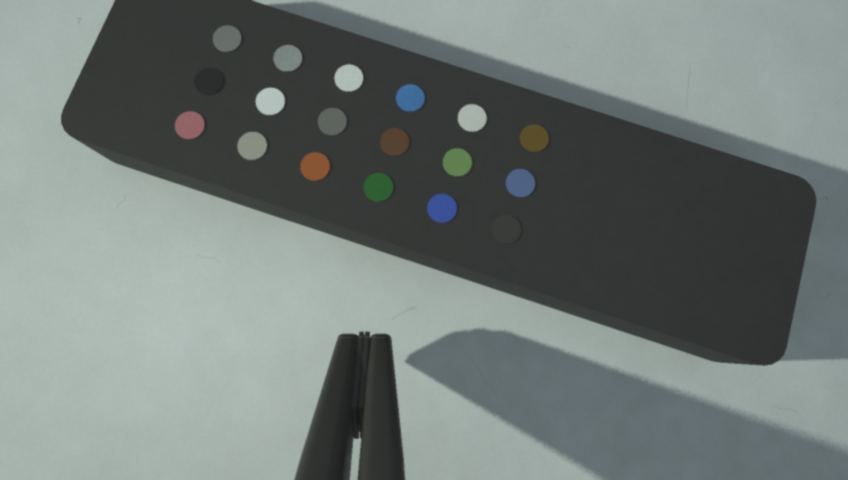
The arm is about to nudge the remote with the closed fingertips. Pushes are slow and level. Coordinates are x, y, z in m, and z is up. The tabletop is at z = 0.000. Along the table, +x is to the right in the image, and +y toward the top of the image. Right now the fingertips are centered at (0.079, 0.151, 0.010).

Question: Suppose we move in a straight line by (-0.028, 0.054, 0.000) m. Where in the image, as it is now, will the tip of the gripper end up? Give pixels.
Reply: (260, 132)

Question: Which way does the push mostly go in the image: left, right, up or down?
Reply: up

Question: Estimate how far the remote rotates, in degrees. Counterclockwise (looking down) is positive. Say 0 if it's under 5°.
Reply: -13

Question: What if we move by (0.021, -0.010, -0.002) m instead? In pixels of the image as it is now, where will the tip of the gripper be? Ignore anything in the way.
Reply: (450, 387)
